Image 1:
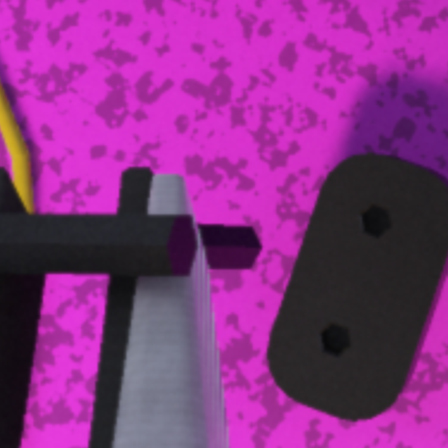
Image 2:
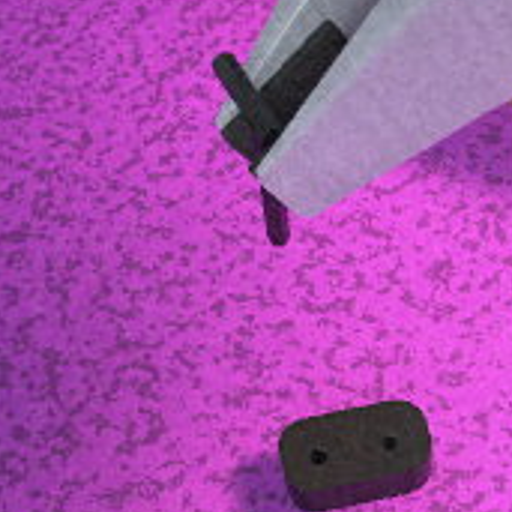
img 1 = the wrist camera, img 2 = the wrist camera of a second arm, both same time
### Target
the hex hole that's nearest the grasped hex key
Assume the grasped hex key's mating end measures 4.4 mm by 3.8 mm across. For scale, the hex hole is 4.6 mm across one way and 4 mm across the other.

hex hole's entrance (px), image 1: [375, 220]
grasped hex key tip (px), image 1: [241, 247]
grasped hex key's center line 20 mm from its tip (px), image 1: [134, 245]
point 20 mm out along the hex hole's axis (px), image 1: [355, 225]
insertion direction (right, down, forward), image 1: [0.12, 0.12, 0.99]
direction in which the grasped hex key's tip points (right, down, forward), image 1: [0.31, 0.17, 0.94]
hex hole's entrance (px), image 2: [318, 456]
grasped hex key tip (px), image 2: [278, 238]
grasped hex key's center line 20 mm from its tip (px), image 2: [272, 186]
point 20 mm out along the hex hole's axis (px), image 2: [312, 417]
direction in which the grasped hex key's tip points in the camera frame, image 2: [-0.06, 0.23, 0.97]
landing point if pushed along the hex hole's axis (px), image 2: [315, 457]
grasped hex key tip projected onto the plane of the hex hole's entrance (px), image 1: [376, 215]
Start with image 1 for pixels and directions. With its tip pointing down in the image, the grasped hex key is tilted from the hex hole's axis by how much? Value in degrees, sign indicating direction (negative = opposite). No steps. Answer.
3
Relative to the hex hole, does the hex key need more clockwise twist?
Yes.
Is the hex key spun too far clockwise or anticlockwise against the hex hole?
anticlockwise
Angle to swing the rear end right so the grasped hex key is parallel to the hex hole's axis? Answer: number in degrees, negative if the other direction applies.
11
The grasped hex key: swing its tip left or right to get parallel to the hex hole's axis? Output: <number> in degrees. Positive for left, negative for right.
11
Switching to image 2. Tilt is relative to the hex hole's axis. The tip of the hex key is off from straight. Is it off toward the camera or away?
away
